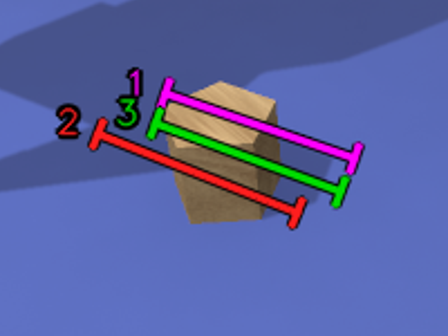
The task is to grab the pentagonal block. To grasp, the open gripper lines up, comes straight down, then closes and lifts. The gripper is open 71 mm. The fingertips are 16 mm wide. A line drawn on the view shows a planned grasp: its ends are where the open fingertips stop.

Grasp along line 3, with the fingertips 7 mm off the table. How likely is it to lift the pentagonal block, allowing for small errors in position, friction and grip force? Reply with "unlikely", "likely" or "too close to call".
likely
